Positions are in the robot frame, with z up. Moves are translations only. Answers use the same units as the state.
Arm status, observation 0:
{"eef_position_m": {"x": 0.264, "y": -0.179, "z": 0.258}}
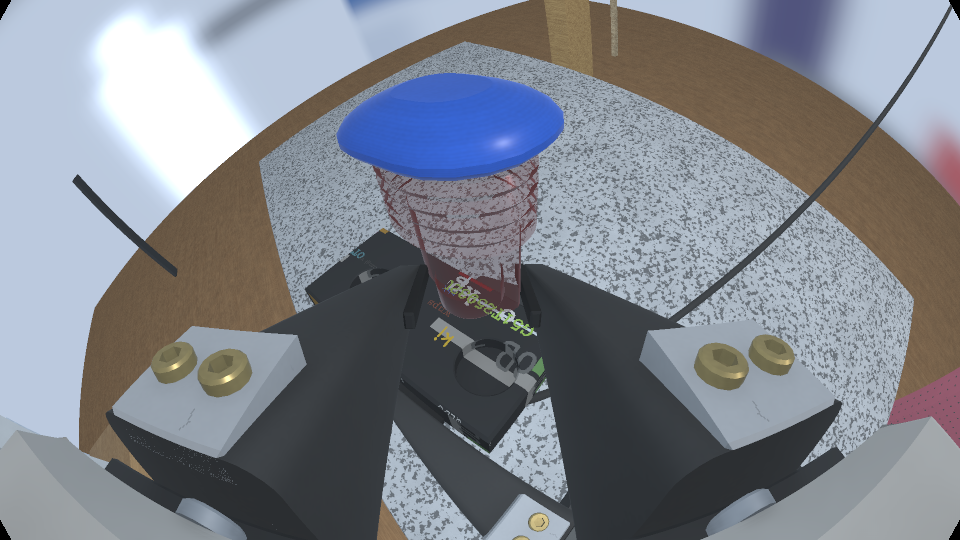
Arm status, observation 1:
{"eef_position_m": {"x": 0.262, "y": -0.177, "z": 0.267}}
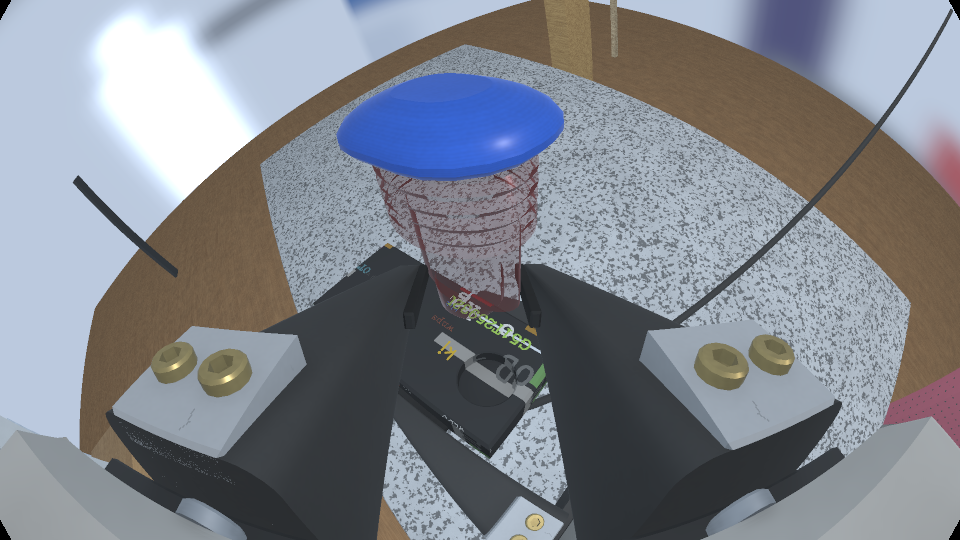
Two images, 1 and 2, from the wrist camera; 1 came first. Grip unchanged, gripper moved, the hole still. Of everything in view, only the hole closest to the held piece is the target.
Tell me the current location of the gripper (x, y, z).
{"x": 0.262, "y": -0.177, "z": 0.267}
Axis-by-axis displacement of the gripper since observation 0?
{"x": -0.002, "y": 0.002, "z": 0.009}
